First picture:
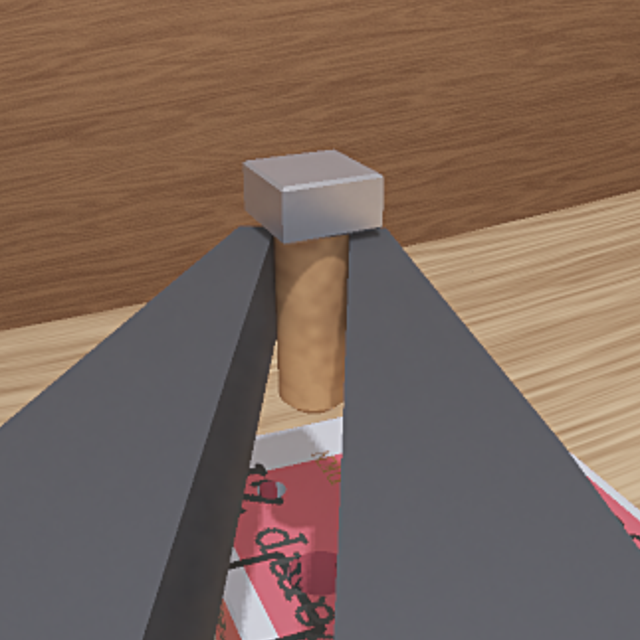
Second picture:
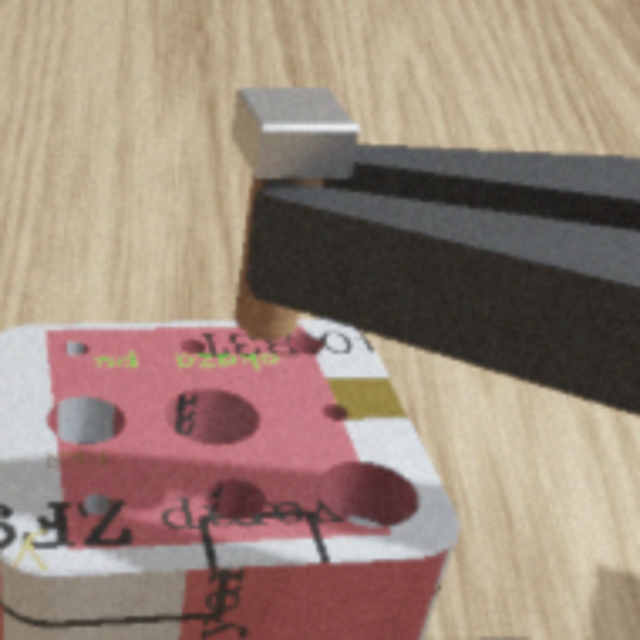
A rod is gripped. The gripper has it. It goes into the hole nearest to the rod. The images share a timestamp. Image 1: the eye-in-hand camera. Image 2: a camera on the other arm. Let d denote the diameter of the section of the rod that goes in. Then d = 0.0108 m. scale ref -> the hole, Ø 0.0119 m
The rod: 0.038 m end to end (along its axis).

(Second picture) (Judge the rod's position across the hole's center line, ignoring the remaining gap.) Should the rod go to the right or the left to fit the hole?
It should go to the left.
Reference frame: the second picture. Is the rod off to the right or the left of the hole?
It's off to the right.
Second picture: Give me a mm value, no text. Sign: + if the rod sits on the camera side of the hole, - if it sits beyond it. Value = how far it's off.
0.6
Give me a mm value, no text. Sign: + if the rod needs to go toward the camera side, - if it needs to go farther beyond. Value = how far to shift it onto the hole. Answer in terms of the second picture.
-0.6
